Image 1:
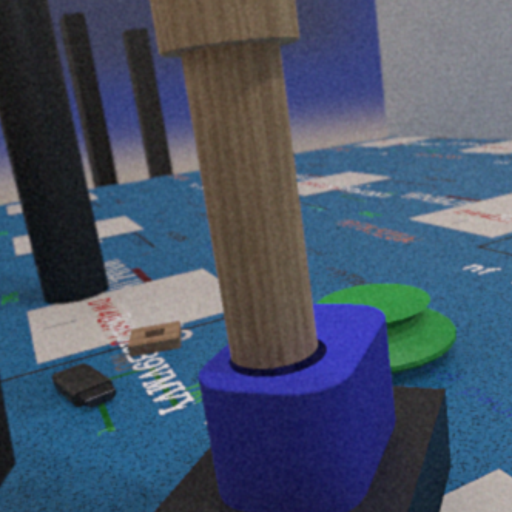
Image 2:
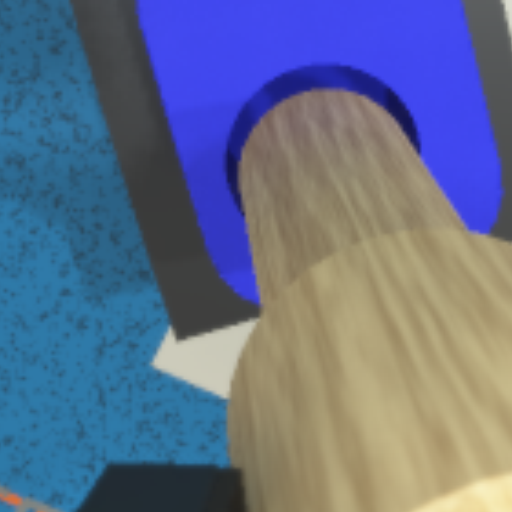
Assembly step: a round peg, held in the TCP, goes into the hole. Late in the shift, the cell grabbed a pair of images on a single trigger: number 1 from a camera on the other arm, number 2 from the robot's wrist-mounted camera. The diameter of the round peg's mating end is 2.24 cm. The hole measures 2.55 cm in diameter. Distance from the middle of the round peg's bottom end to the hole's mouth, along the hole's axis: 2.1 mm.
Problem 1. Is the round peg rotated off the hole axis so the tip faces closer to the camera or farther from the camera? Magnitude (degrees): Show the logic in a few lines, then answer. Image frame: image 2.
If it were straight, the round peg would be seen about 16° from end-on
It's seen about 16° from end-on
Its tail end leans 16 - 16 = 0°
Answer: 0°
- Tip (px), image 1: [274, 348]
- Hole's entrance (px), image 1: [278, 354]
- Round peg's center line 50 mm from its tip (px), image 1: [245, 153]
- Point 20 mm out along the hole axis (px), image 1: [267, 281]
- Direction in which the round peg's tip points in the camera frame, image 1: [0.12, 0.96, 0.25]
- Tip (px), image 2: [326, 174]
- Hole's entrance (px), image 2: [323, 161]
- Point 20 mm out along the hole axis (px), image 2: [341, 205]
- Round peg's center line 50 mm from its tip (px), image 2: [381, 311]
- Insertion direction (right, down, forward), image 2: [-0.23, -0.28, 0.93]
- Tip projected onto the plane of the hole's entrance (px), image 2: [324, 170]
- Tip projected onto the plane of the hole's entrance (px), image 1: [275, 356]
